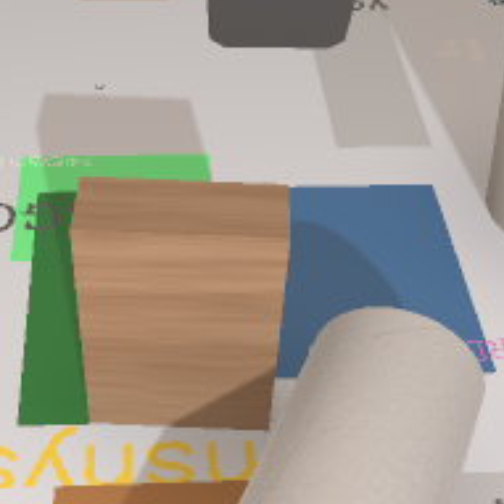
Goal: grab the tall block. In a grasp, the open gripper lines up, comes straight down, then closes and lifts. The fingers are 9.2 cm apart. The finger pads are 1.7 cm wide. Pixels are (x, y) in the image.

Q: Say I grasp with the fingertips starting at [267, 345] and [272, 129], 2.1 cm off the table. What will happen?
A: A finger hits the tall block on the way in.
